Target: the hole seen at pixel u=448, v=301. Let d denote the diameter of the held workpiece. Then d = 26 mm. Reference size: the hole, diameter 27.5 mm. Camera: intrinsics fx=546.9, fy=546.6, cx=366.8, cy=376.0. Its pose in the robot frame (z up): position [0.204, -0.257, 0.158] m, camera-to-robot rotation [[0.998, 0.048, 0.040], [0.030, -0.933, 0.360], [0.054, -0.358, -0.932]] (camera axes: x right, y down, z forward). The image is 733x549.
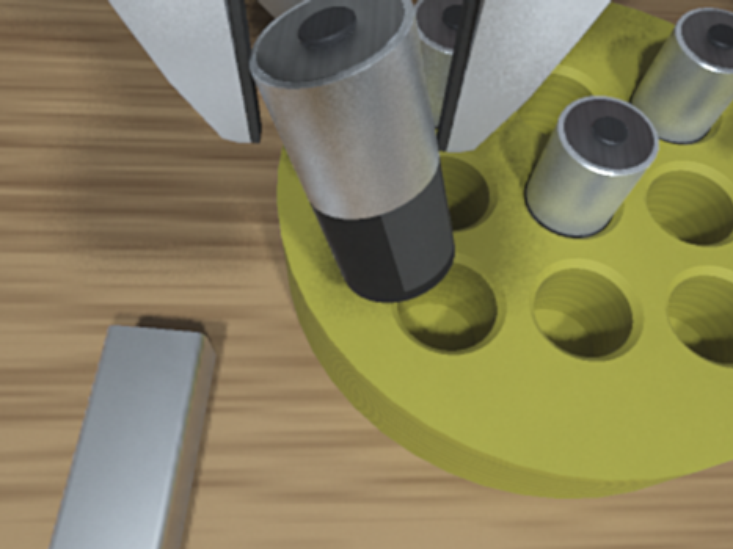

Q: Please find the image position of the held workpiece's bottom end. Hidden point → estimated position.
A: (397, 258)
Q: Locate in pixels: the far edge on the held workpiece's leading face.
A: (413, 216)
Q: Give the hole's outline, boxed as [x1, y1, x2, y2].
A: [398, 257, 499, 347]
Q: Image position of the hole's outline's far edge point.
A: (460, 259)
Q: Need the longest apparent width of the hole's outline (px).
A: 103 px
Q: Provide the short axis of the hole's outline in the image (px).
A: 89 px
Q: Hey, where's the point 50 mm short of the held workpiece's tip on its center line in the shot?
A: (328, 31)
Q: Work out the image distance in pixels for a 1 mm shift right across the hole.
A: 3.8
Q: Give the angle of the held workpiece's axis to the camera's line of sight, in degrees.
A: 44°
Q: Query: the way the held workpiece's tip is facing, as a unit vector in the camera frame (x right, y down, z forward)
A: [0.25, 0.50, 0.83]
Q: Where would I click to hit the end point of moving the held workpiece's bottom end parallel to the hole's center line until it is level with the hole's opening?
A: (388, 306)
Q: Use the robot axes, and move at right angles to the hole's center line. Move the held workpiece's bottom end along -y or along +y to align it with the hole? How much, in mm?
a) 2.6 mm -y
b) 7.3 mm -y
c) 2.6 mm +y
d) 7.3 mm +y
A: c
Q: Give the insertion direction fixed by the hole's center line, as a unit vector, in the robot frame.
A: [0.00, 0.00, -1.00]
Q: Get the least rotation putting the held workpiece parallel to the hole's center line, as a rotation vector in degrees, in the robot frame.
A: [9, 18, 0]
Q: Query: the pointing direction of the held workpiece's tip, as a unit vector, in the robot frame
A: [0.31, -0.16, -0.94]
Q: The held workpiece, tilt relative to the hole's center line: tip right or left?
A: Right
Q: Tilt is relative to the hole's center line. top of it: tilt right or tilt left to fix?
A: right
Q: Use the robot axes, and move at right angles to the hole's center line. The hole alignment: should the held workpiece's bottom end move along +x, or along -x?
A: +x
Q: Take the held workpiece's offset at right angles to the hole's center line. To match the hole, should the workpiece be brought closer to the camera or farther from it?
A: Farther
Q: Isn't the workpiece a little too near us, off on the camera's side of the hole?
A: Yes
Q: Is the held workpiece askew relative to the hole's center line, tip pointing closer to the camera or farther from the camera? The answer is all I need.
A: Closer
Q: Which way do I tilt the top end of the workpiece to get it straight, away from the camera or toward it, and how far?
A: Toward the camera, 5 degrees
